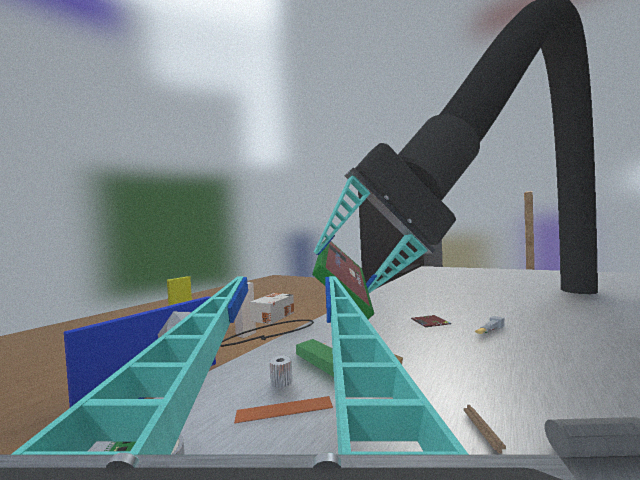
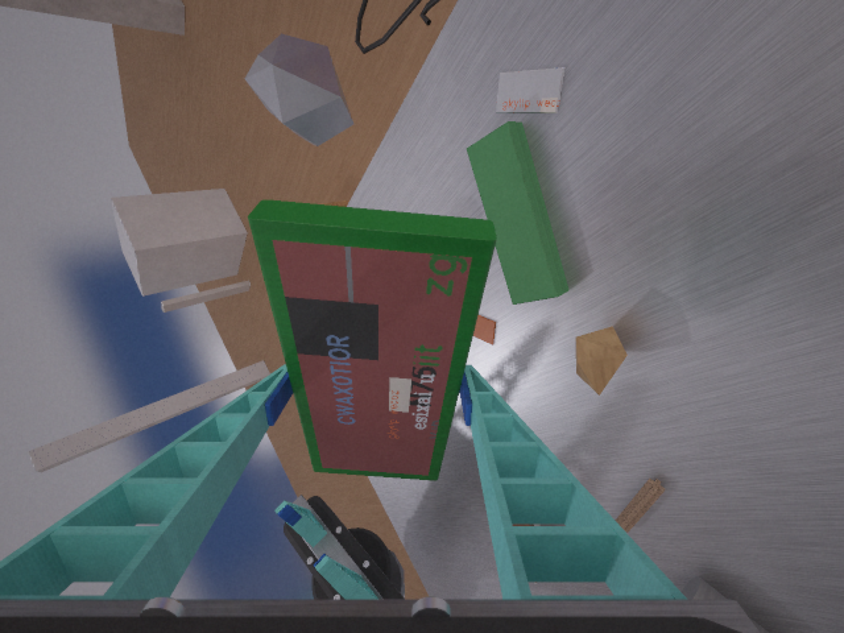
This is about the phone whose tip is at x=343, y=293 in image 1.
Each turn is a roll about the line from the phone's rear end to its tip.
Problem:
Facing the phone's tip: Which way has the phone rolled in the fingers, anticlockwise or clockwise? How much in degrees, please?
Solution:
2° anticlockwise
